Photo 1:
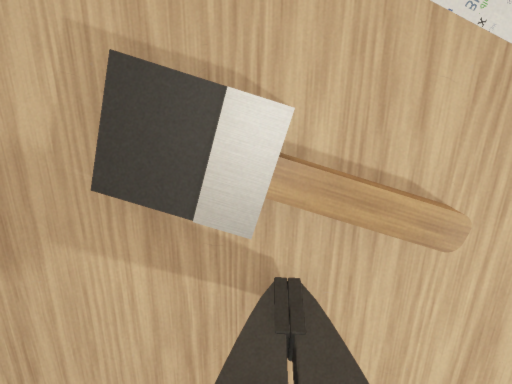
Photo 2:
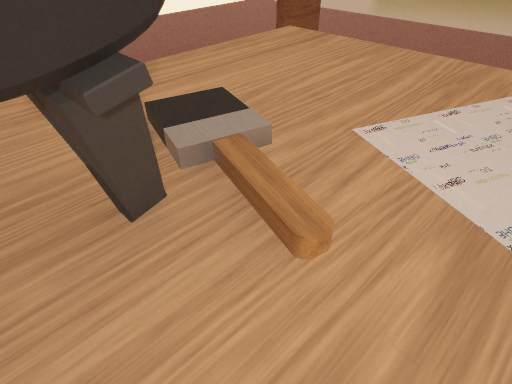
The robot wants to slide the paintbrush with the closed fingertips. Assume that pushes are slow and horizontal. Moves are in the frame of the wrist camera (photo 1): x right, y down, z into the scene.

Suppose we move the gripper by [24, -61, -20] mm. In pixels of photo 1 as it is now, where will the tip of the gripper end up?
[349, 161]

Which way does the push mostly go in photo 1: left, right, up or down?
up

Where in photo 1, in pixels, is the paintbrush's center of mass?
[250, 167]

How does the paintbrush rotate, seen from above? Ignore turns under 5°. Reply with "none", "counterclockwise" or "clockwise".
counterclockwise
